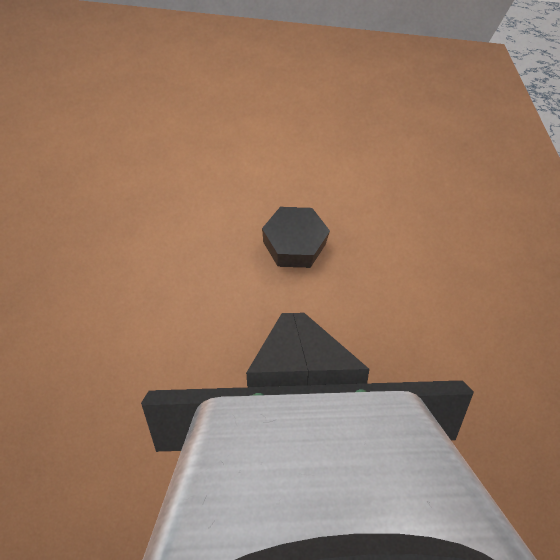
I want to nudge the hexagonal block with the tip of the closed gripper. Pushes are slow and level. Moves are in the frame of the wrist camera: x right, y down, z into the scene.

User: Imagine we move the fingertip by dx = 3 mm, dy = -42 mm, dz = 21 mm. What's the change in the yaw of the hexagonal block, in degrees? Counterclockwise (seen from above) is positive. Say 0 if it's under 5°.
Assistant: 0

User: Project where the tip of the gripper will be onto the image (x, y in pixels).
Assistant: [295, 256]

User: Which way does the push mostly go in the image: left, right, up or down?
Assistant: up

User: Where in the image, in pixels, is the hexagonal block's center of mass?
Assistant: [295, 236]
